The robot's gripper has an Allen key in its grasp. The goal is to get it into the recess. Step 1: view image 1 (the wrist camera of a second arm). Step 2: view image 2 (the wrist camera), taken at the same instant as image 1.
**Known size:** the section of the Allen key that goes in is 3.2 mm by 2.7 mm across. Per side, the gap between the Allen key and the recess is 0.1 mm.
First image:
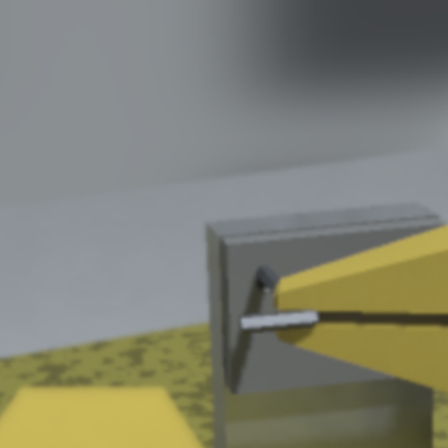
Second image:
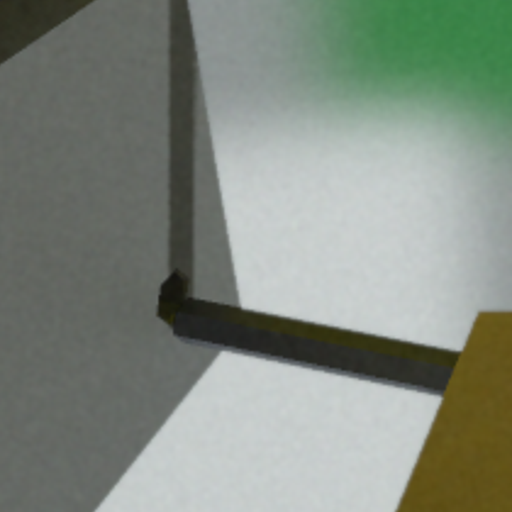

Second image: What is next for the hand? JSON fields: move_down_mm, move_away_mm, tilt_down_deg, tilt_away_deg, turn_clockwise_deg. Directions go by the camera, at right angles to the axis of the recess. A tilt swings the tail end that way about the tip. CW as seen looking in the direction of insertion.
{"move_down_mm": -1.3, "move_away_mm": -1.9, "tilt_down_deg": 1, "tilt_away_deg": -1, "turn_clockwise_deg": 0}
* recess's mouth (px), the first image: [265, 282]
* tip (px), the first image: [263, 272]
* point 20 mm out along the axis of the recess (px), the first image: [293, 311]
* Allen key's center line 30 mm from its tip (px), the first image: [303, 316]
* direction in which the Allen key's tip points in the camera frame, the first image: [-0.08, -0.32, 0.94]
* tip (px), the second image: [183, 319]
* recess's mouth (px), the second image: [173, 296]
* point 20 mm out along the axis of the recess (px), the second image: [451, 356]
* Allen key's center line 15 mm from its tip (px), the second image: [387, 361]
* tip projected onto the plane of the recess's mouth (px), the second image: [181, 318]
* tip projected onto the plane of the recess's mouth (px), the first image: [263, 271]
